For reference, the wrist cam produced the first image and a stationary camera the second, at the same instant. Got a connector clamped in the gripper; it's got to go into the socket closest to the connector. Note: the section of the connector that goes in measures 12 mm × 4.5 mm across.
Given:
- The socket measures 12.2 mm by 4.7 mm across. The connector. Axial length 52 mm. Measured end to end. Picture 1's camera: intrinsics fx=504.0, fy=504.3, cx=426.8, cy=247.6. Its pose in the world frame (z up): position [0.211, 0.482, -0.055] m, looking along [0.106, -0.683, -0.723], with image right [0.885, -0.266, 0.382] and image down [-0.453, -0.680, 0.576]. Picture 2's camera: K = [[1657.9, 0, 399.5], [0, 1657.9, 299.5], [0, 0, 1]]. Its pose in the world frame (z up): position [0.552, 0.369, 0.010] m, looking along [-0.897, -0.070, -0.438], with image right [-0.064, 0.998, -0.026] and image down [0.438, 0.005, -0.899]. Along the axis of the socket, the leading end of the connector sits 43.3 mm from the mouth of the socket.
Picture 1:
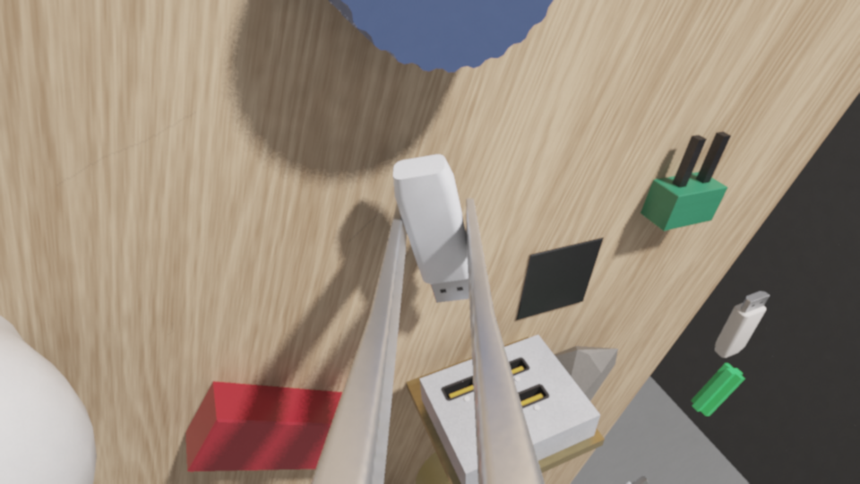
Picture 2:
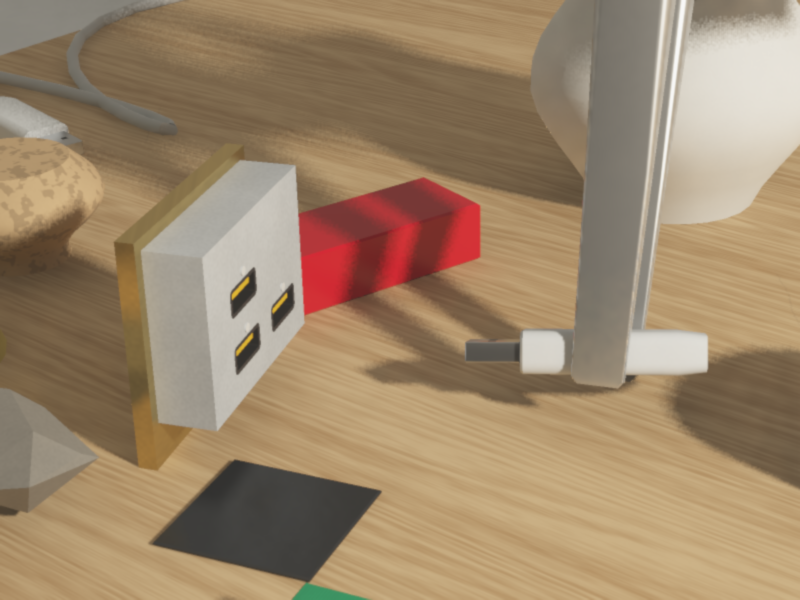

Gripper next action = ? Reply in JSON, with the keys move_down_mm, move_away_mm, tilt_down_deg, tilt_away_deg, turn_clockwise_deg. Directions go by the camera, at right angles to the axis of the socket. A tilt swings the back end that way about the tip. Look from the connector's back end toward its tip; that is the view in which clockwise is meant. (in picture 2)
{"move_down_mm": -4.6, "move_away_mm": -2.1, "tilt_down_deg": 6, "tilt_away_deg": -9, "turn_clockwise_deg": -24}
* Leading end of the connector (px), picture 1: [454, 295]
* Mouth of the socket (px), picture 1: [460, 388]
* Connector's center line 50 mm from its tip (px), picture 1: [420, 172]
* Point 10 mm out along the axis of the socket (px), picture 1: [460, 371]
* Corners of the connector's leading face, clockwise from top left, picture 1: [436, 292], [472, 288], [473, 298], [436, 303]
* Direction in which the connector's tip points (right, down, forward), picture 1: [0.21, 0.69, 0.69]
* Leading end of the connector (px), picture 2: [467, 350]
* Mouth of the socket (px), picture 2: [282, 307]
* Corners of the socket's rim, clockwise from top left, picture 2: [292, 286], [293, 305], [273, 328], [272, 309]
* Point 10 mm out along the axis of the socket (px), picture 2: [324, 312]
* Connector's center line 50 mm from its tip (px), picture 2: [697, 352]
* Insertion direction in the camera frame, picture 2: [-0.95, -0.11, 0.28]
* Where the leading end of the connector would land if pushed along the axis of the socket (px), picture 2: [283, 327]
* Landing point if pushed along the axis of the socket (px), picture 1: [455, 377]
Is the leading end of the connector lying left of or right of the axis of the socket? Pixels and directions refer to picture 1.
Left
